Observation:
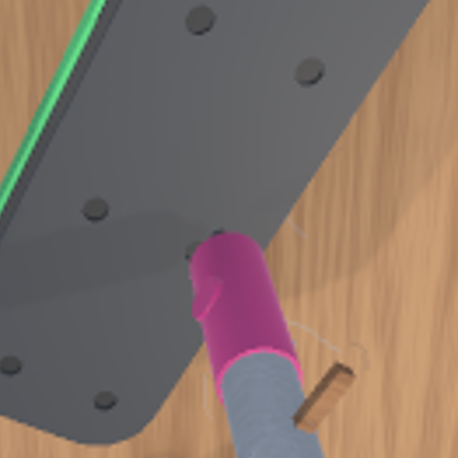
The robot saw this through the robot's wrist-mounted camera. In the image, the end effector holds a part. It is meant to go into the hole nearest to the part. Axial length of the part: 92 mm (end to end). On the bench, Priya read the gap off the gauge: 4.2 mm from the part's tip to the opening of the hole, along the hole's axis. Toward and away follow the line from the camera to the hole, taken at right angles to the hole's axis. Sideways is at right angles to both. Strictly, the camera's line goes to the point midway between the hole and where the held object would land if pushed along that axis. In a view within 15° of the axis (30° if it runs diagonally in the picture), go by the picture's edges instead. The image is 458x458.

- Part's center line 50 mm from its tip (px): (268, 415)
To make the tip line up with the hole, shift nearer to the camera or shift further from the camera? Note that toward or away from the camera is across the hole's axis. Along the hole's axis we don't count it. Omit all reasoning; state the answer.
Further
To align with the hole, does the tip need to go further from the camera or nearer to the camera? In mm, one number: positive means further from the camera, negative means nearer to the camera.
3
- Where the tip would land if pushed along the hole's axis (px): (215, 228)
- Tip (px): (219, 239)
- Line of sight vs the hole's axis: 29.7°
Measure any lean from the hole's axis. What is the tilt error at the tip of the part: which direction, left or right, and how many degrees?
Right, 2.1°
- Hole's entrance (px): (197, 252)
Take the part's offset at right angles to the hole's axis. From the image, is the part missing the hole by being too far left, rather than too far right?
No
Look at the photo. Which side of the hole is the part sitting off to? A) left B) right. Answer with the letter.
B
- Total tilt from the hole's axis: 2.1°
